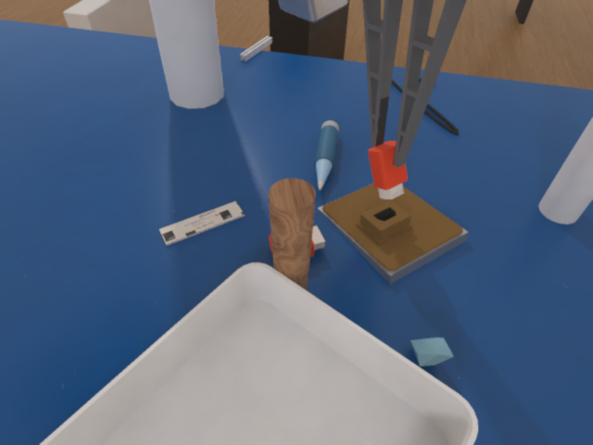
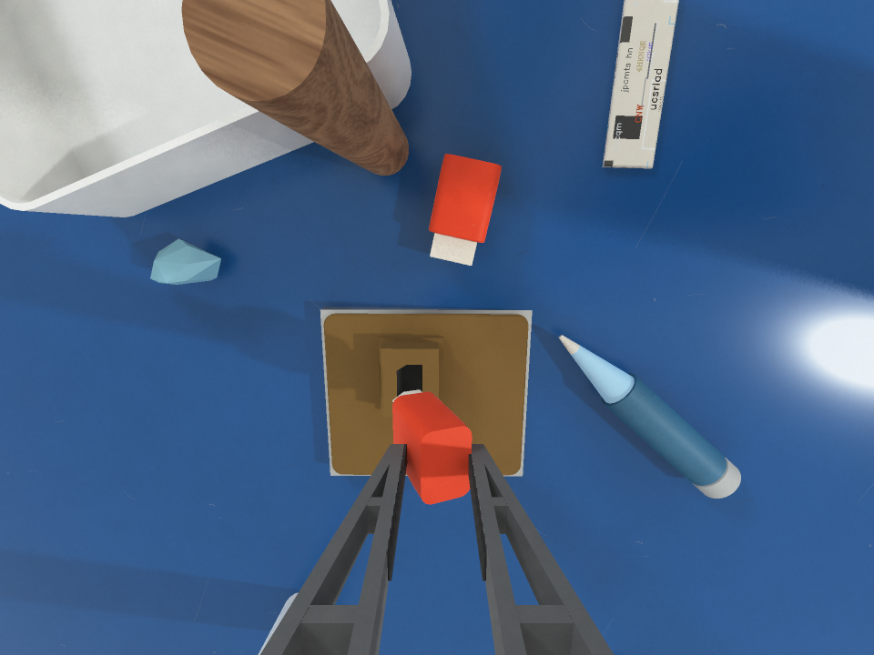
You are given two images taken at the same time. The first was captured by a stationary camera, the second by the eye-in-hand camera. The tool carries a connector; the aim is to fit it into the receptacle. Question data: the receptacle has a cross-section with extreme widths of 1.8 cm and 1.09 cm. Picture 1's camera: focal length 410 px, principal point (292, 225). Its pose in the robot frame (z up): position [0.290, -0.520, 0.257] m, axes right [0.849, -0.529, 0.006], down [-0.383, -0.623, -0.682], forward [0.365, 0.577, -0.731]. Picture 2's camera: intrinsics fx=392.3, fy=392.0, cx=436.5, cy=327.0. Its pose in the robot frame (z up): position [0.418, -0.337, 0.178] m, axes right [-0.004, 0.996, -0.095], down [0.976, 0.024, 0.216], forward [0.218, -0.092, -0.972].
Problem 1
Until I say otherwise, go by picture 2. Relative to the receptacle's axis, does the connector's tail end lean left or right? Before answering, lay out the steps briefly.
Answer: Tip at (406, 413)
30 mm back along its center line: (434, 449)
If it were straight, that would be at (399, 454)
The difference has a component of 34.1 px right
At about 3.2 px/mm, that's 34.1 / 3.2 = 10.7 mm
Its tail end leans asin(10.7 / 30) = 21° that way, so its tip points left
Answer: right

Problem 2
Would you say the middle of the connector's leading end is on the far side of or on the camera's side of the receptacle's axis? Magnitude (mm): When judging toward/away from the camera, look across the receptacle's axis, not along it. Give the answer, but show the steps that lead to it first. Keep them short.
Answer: Picture 2: tip at (406, 413), receptacle at (409, 384)
Picture 1: tip at (393, 195), receptacle at (385, 214)
Let g be the gap along the axis, d the offset away from picture 2's camera, and s the offset to the right in picture 2
s ≈ 0.8 mm
In picture 2 it looks 10.8 mm out along the axis: 0.36 g + 0.93 d - 0.01 s = 10.8
In picture 1 it looks 15.8 mm out along the axis: 0.76 g + 0.38 d + 0.52 s = 15.8
Solving: g = 17.9 mm, d = 4.7 mm
Answer: 4.7 mm to the far side

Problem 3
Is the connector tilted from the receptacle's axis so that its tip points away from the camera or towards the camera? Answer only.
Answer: away

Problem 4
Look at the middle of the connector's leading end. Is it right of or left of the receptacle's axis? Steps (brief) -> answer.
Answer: Tip at (406, 413), receptacle at (409, 384)
Gap along the axis ≈ 17.9 mm
Pushed straight in, it lands at (409, 395)
Its miss has a component of 1.9 px right
Scale that way ≈ 2.34 px/mm
Offset = 1.9 / 2.34 = 0.8 mm
Answer: right

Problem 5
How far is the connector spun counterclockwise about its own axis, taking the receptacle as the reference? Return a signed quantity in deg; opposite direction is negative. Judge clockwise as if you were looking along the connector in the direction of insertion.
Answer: 0
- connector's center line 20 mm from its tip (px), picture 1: (389, 171)
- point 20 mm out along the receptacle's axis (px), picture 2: (406, 403)
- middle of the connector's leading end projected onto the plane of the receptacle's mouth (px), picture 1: (390, 212)

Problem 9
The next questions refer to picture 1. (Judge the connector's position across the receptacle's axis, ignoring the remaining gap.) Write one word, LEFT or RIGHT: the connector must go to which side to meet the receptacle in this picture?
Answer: LEFT

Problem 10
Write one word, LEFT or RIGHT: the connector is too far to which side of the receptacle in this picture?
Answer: RIGHT
